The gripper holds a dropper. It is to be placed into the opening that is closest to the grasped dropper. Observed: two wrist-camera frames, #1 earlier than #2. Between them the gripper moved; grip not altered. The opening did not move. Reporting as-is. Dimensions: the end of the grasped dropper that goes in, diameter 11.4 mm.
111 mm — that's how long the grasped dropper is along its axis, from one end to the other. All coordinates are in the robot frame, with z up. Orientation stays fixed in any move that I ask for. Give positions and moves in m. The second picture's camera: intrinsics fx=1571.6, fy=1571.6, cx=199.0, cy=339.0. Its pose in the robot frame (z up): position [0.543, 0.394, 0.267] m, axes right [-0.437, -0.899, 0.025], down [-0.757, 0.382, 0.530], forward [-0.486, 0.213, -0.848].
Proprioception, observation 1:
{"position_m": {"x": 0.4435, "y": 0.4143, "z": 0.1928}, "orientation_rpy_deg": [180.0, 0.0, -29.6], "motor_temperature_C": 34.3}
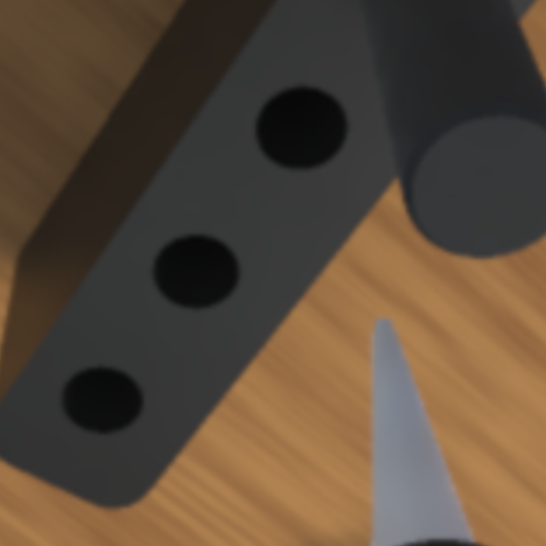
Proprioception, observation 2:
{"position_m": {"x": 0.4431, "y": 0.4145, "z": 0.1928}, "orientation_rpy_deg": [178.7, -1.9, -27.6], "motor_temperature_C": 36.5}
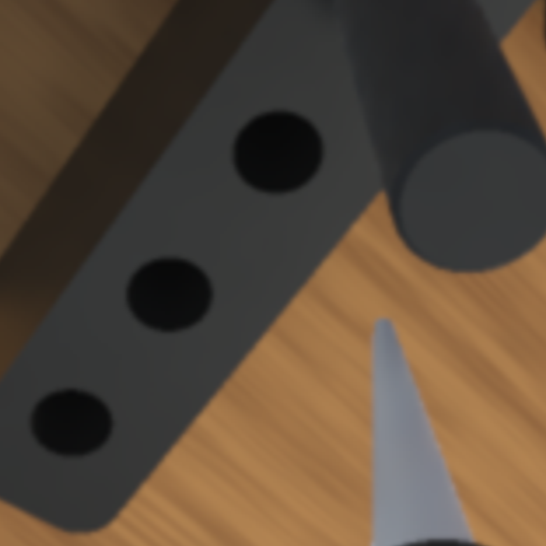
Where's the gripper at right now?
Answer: {"x": 0.4431, "y": 0.4145, "z": 0.1928}

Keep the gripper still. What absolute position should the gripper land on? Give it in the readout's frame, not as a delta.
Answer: {"x": 0.4431, "y": 0.4145, "z": 0.1928}
